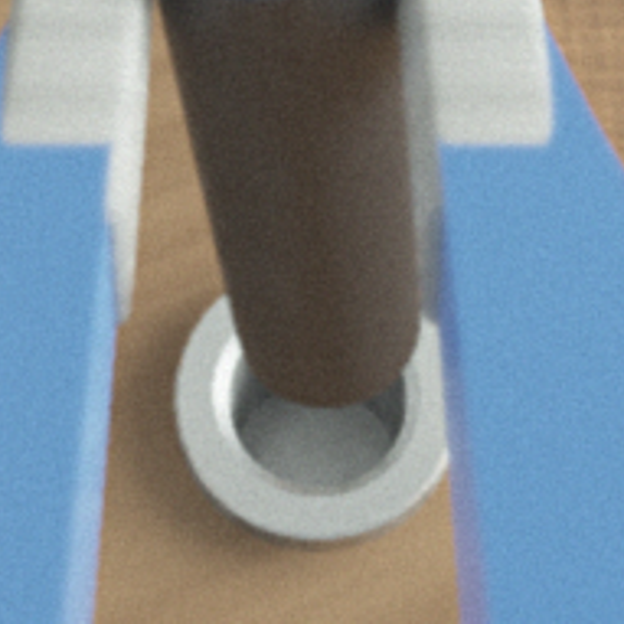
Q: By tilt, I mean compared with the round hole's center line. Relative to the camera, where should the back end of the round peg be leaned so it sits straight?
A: Toward the camera
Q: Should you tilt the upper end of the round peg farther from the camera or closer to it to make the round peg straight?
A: closer
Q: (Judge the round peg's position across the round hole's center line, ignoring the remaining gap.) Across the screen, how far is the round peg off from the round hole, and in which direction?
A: 0.7 mm to the right
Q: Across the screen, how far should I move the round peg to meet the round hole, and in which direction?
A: 0.7 mm to the left
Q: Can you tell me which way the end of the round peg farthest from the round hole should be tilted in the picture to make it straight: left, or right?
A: Right
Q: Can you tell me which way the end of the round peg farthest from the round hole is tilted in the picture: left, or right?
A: Left
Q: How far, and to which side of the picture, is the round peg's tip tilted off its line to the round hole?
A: 5° to the right
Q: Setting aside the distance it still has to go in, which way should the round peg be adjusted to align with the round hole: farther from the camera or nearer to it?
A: Farther
